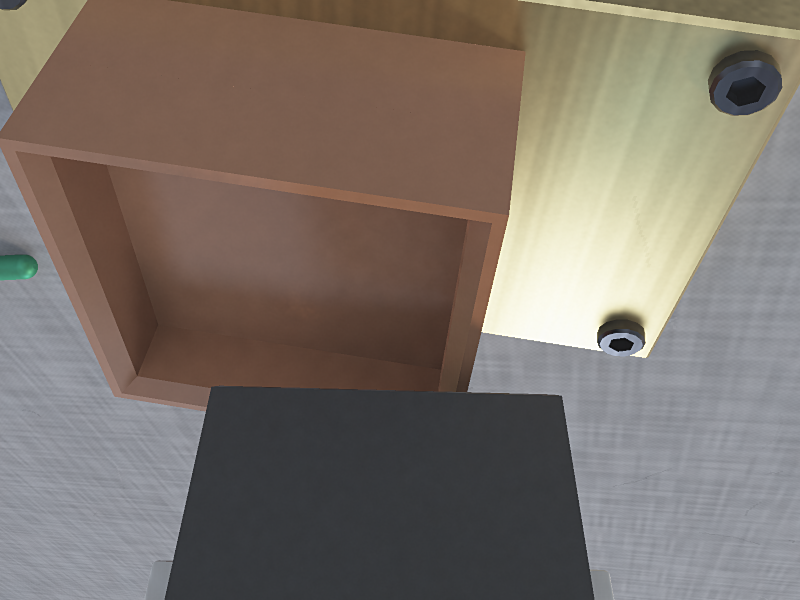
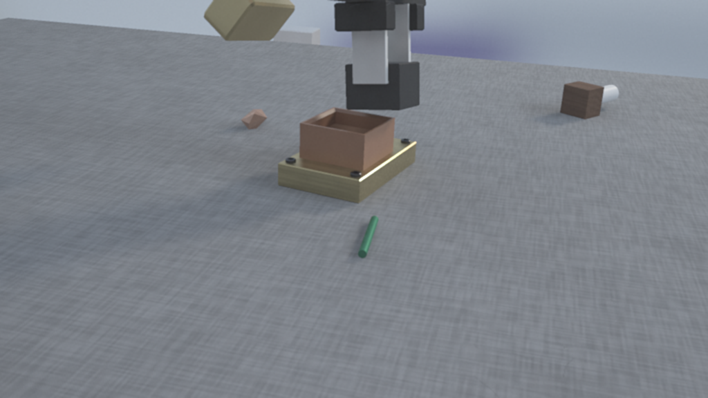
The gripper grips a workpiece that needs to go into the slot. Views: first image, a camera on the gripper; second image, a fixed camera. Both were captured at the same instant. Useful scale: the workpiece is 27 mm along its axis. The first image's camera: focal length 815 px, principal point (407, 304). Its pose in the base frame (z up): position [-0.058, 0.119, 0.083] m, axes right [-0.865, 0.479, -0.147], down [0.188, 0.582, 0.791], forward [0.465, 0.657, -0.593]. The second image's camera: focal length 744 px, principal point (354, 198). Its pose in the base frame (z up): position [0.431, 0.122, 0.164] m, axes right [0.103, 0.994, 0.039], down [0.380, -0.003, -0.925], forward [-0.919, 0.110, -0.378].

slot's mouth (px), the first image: (269, 325)
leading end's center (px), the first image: (384, 480)
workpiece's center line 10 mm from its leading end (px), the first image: (382, 562)
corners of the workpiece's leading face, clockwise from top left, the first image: (220, 385), (553, 394), (511, 553), (253, 547)
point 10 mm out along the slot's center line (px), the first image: (243, 408)
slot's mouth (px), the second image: (348, 120)
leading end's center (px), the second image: (383, 107)
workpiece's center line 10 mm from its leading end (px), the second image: (383, 91)
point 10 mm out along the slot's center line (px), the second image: (349, 104)
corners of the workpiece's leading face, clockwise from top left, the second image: (347, 109), (369, 105), (418, 105), (399, 110)
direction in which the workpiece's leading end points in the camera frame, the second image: [0.02, 0.98, 0.21]
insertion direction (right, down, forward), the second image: [-0.04, 0.92, 0.38]
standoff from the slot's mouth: 0.74 cm
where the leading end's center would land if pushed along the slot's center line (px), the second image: (383, 119)
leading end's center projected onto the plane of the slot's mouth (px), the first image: (395, 423)
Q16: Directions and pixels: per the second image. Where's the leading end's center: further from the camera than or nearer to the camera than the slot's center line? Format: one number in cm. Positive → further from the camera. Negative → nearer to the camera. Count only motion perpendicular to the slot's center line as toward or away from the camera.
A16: +0.57
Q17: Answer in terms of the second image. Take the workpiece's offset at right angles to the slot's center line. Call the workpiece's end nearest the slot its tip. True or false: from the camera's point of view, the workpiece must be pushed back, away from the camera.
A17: False
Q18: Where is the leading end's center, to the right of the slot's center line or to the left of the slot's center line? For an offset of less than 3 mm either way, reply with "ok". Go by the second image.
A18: right
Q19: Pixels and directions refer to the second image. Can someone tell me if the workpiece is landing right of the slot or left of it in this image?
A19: It's landing right of it.
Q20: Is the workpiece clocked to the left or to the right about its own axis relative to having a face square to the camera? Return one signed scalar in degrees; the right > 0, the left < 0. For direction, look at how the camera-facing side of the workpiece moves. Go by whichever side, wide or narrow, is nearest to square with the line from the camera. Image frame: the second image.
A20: -22
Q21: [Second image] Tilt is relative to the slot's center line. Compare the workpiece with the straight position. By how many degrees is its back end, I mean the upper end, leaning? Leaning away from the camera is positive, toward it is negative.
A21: +10°
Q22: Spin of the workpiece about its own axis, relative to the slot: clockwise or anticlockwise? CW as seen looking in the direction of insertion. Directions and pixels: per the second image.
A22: anticlockwise
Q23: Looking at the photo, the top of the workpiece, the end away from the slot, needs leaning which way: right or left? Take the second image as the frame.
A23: right
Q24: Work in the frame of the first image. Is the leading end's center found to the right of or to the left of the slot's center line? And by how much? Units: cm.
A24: right, 1.61 cm
